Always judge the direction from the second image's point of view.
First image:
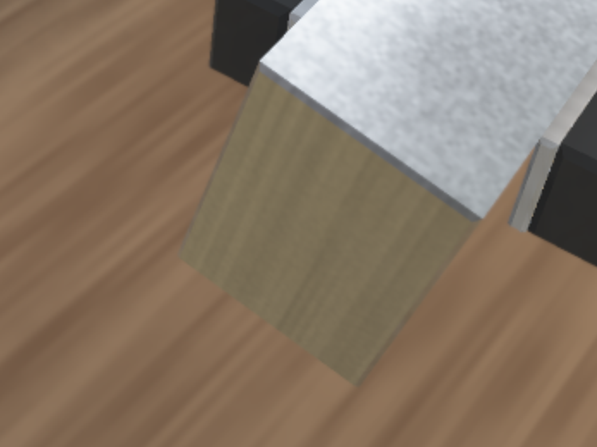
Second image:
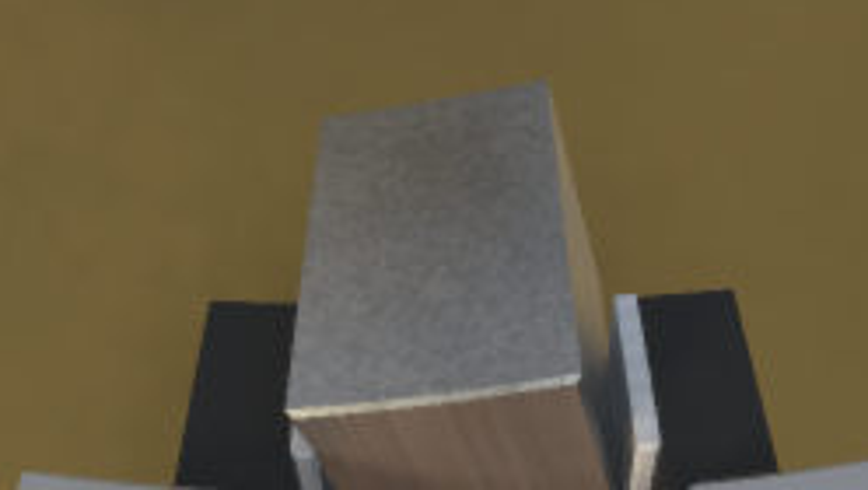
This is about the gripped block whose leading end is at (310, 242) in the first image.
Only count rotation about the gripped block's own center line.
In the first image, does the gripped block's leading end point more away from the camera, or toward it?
Toward

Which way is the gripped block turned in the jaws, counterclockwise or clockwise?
Counterclockwise

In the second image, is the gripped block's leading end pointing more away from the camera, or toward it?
Away
